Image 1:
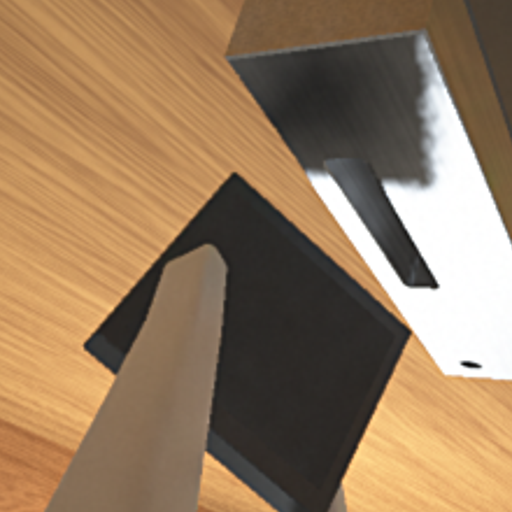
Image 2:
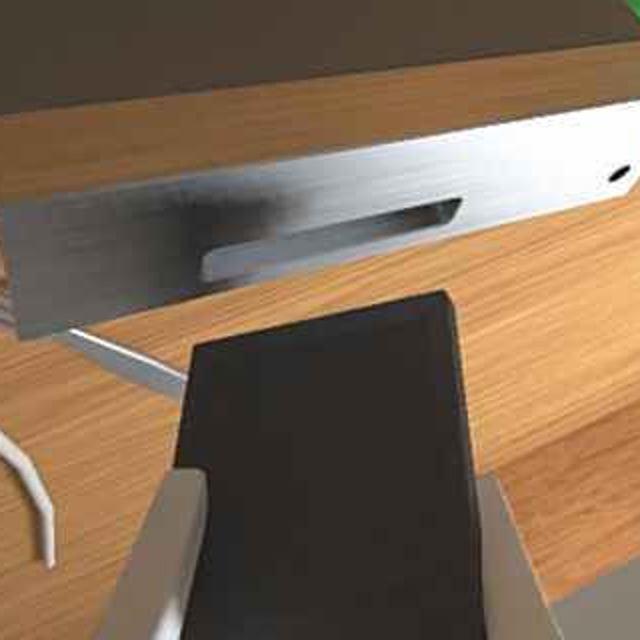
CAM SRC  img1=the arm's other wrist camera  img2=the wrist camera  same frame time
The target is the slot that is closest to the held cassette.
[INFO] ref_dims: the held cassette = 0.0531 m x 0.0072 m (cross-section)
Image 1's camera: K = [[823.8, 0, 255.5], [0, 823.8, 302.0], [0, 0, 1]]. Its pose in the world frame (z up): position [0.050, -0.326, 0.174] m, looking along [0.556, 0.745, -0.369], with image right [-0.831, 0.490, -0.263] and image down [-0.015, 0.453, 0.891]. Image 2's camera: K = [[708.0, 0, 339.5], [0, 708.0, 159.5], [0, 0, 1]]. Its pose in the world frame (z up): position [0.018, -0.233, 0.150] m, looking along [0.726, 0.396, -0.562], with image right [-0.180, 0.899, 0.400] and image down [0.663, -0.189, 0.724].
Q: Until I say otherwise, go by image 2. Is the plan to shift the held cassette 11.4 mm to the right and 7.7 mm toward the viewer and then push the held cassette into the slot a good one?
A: Not yet. Tilt the held cassette's back end 22° to the right and 11° away from the viewer, pivoting on its leading end. Roll it 36° clockwise, as seen from its back end. Then make that move, and slide it straight in.

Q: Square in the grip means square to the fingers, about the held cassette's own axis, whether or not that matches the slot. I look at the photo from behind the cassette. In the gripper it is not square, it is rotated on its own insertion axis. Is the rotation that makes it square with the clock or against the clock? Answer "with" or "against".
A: with

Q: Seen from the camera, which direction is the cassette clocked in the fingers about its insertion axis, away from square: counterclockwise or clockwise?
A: counterclockwise
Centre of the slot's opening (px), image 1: [388, 232]
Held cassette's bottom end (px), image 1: [317, 259]
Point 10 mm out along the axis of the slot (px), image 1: [378, 271]
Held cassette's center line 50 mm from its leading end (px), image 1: [212, 422]
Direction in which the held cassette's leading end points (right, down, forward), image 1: [0.43, -0.62, 0.66]
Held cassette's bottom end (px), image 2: [318, 326]
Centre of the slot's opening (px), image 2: [340, 236]
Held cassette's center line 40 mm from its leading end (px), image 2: [310, 555]
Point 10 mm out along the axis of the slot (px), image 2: [362, 278]
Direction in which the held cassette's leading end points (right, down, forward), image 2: [0.01, -0.72, 0.69]
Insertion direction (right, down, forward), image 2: [-0.40, -0.72, 0.56]
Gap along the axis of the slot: 11.2 mm
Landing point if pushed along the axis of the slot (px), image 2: [297, 278]
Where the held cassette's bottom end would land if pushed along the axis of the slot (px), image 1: [328, 216]

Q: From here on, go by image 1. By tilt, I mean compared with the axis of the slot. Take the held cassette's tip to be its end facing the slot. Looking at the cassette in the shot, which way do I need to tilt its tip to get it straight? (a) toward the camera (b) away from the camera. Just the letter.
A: a

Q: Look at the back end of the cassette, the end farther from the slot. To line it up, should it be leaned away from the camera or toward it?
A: Away
